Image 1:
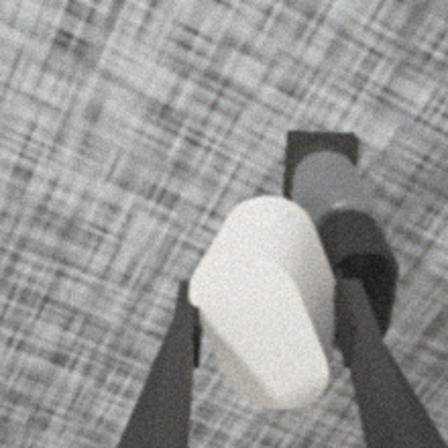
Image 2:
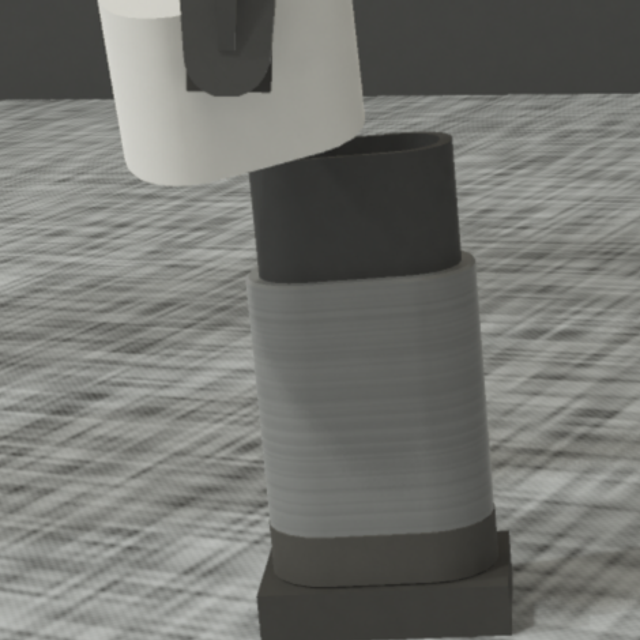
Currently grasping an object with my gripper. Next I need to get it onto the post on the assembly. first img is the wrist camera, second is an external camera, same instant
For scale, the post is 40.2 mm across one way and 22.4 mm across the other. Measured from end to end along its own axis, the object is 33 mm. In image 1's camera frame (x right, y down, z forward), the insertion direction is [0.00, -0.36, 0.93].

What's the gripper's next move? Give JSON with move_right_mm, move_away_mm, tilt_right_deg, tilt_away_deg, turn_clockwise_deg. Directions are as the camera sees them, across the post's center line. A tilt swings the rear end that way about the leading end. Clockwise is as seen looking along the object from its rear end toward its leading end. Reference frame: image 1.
{"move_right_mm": 20.4, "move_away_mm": 24.4, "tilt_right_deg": 14, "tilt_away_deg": 5, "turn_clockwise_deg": 25}
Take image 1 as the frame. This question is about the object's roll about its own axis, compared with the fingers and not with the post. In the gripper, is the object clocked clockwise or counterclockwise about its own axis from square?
counterclockwise
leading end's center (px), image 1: (281, 265)
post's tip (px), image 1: (359, 299)
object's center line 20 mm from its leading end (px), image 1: (268, 304)
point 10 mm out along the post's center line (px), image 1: (367, 319)
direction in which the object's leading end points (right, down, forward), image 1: [0.25, -0.33, 0.91]
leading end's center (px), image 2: (245, 140)
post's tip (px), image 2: (349, 146)
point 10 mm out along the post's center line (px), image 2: (344, 95)
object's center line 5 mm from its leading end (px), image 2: (241, 115)
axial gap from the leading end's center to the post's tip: 7 mm
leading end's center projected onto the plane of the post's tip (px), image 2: (249, 179)
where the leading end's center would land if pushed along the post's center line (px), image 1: (279, 252)
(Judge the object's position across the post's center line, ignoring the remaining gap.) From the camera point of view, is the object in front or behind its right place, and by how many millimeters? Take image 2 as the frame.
In front, 25 mm
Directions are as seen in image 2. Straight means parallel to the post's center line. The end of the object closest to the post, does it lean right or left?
It leans right.
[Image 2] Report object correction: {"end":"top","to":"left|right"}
{"end":"top","to":"right"}
